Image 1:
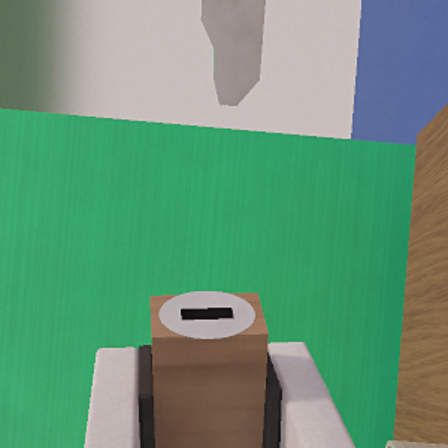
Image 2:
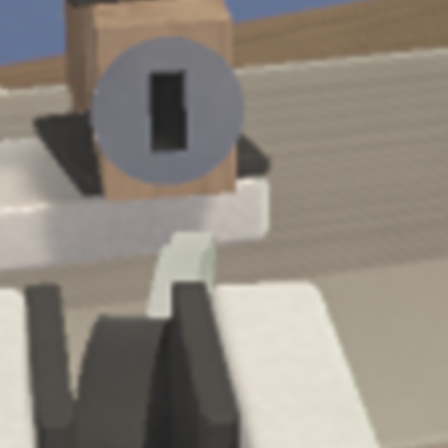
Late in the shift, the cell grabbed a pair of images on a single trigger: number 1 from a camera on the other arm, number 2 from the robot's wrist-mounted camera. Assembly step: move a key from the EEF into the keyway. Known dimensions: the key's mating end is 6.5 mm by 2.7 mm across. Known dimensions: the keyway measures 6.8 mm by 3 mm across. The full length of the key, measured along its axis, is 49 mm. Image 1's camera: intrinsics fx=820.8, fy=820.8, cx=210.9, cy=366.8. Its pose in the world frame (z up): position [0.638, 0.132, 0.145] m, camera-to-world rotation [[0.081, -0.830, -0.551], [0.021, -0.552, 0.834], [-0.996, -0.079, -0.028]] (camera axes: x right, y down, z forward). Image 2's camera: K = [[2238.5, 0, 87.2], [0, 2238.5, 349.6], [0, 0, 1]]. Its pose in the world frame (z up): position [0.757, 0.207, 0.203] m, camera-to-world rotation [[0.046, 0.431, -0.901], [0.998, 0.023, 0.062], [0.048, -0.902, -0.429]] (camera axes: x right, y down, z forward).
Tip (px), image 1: (227, 99)
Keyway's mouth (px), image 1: (207, 314)
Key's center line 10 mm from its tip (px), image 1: (232, 8)
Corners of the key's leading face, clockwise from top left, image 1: (218, 94), (236, 94), (237, 105), (219, 105)
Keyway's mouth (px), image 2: (167, 111)
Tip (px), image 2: (196, 245)
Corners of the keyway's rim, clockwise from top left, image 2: (147, 72), (184, 69), (187, 150), (151, 153)
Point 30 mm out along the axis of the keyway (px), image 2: (203, 228)
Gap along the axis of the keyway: 27.5 mm
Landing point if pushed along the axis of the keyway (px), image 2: (164, 136)
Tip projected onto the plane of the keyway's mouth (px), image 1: (223, 315)

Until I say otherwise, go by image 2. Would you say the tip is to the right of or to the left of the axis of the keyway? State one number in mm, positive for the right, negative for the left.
-0.9

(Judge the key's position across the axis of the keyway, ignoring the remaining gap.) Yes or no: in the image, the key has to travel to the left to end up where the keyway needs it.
No

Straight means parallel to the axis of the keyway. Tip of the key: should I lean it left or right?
Left.

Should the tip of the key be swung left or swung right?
It should be swung left.

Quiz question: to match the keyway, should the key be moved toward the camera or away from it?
Toward it

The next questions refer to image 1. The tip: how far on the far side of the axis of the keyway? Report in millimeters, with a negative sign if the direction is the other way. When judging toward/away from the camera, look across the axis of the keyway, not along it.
-0.2
